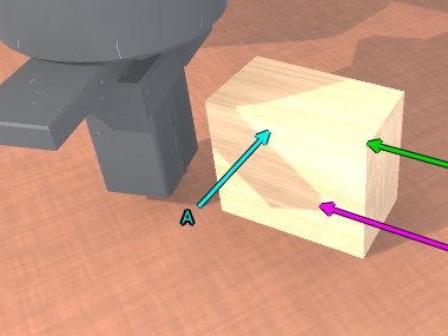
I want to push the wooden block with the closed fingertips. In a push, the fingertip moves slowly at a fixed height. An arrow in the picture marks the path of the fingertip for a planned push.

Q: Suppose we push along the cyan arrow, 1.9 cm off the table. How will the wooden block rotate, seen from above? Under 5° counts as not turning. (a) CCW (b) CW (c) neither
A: b
